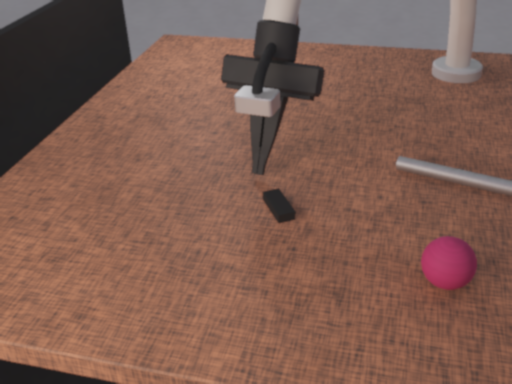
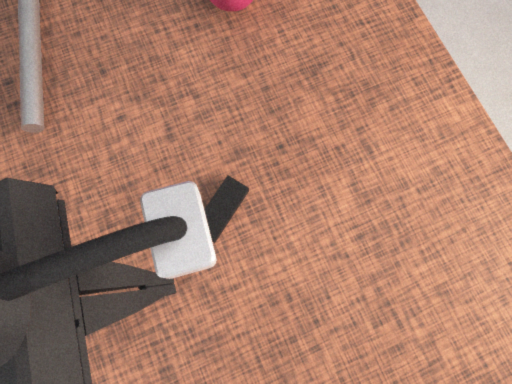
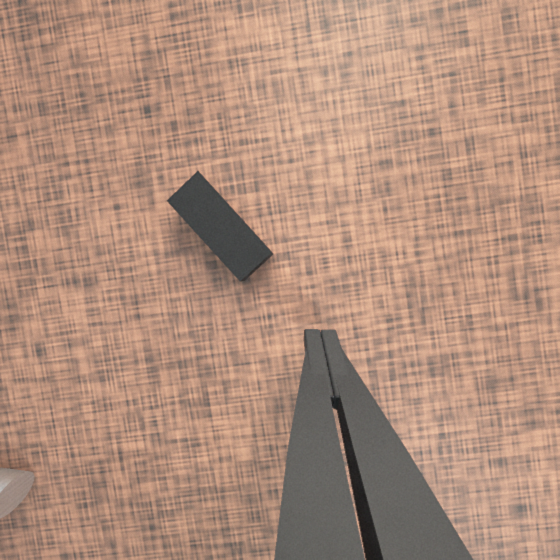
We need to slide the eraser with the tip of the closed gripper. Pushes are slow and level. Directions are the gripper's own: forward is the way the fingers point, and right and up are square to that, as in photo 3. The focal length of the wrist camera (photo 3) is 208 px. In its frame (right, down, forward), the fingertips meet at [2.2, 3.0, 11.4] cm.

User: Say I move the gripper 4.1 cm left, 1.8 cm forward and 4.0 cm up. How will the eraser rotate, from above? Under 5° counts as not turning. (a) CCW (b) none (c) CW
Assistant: b
